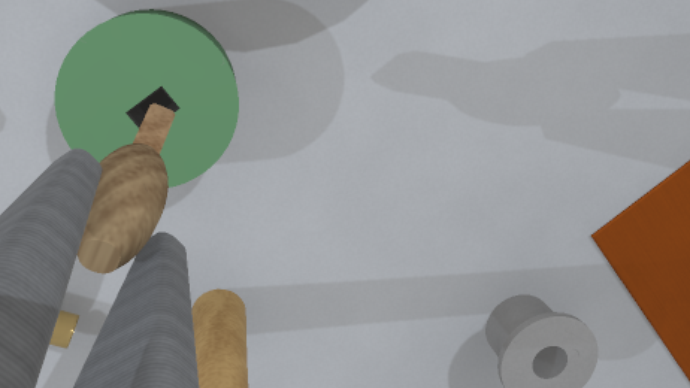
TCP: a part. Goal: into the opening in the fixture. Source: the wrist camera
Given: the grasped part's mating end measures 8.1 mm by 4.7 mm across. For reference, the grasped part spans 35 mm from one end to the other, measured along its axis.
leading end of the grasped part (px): (159, 118)
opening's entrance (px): (152, 110)
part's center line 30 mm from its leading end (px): (109, 233)
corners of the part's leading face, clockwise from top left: (155, 103), (172, 110), (163, 132), (146, 125)
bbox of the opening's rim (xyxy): [128, 88, 177, 132]
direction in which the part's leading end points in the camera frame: [0.06, -0.61, 0.79]
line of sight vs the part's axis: 38°
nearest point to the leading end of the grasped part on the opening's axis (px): (145, 127)
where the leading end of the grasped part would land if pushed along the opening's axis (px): (165, 102)
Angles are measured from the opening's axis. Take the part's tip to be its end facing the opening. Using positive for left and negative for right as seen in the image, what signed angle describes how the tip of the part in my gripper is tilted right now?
-11°
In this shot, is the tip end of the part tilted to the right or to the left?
It's tilted to the right.
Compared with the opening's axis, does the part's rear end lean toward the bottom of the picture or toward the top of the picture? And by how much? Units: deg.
down, 22°
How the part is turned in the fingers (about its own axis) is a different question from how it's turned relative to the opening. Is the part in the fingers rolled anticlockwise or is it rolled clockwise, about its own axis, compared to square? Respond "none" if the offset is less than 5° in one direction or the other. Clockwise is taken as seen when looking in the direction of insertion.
anticlockwise
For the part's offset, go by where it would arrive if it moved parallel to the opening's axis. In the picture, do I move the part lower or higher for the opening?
Move it lower in the picture.
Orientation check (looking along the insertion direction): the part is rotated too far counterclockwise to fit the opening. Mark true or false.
True
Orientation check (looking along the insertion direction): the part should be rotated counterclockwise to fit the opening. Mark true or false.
False
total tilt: 25°
